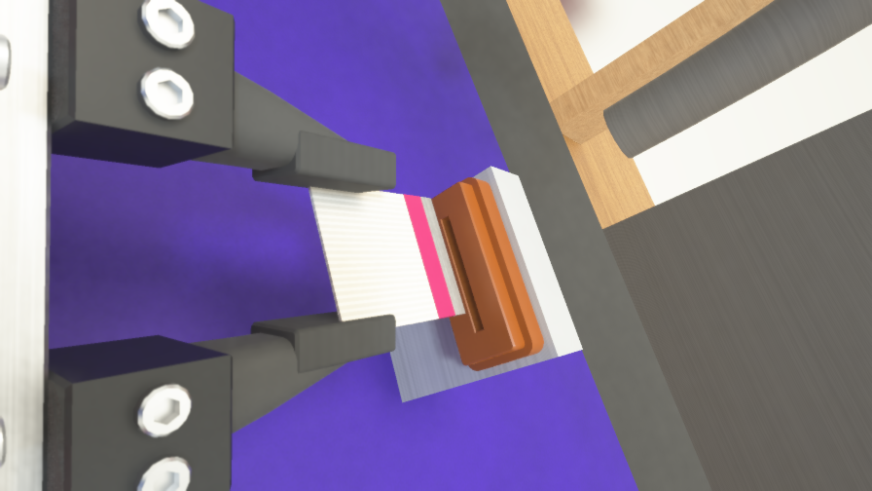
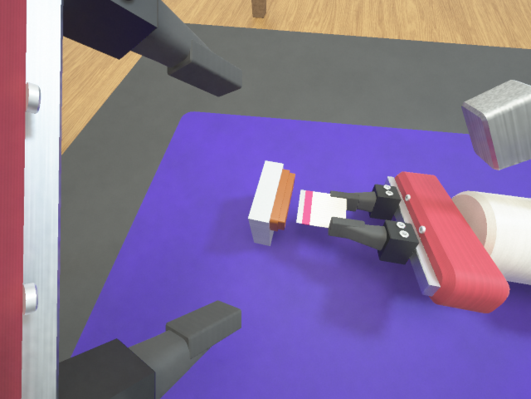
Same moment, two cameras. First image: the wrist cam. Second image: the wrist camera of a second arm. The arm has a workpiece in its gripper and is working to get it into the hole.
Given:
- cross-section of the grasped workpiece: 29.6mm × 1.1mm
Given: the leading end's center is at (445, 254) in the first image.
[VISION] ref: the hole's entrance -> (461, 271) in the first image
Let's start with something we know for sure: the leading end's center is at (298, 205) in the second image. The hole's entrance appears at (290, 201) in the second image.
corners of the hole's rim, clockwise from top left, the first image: (441, 219), (447, 215), (482, 329), (475, 331)
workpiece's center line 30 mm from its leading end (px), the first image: (351, 255)
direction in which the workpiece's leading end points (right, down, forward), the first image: [0.62, 0.01, 0.79]
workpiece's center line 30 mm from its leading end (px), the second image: (337, 211)
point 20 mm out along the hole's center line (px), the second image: (315, 206)
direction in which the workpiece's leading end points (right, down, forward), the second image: [-0.98, -0.14, 0.14]
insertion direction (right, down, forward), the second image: [-0.97, -0.19, 0.16]
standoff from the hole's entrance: 7 mm
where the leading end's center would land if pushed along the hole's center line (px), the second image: (289, 204)
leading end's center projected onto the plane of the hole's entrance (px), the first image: (463, 255)
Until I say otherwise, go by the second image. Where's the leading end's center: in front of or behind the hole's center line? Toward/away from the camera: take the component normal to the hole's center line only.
in front
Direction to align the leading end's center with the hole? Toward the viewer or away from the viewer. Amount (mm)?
away, 4 mm
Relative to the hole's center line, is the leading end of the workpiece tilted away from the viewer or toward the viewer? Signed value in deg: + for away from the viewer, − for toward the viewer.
-1
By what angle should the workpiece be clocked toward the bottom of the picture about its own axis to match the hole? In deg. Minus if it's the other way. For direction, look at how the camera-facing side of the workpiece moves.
2
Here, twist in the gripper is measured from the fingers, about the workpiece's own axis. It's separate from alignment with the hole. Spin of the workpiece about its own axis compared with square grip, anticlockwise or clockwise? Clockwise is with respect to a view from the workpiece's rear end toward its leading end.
anticlockwise
